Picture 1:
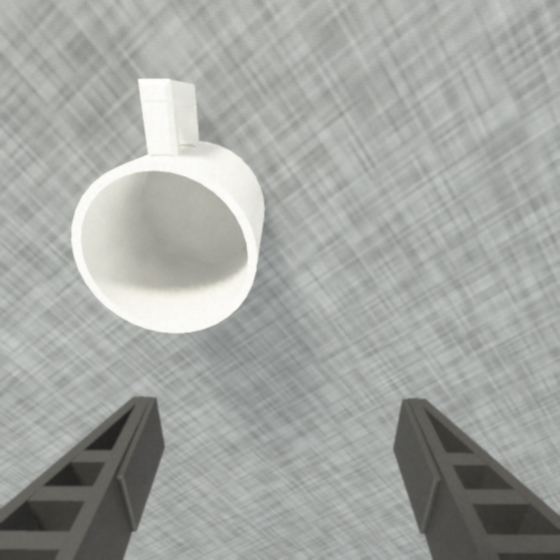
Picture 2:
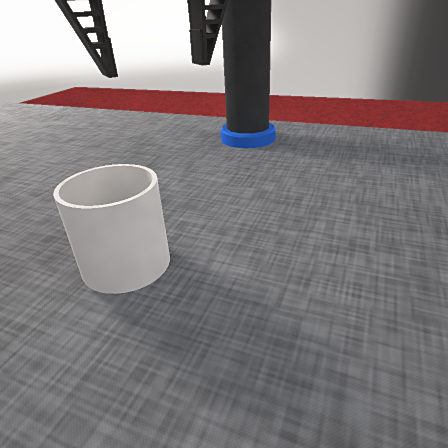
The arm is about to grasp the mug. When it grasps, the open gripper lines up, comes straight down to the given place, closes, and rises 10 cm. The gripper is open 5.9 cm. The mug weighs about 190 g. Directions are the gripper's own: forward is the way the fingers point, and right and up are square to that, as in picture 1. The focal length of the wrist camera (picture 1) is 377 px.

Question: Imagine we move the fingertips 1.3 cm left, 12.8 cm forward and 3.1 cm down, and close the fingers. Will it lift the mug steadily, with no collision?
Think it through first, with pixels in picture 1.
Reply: Open fingertips: (208, 295) and (307, 296)
Their height above the table: 2.7 cm
Way in: a finger hits the mug at (187, 330).
Answer: No

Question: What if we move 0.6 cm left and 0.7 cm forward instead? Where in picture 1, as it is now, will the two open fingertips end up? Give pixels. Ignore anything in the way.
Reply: (146, 402) and (365, 403)

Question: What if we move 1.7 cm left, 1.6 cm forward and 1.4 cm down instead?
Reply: (127, 416) and (321, 418)

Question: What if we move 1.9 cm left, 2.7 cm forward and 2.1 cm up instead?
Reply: (112, 298) and (315, 299)

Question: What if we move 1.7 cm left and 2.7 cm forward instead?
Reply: (133, 356) and (320, 357)

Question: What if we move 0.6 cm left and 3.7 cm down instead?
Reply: (157, 516) and (359, 517)

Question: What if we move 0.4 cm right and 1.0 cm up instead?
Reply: (170, 390) and (417, 392)
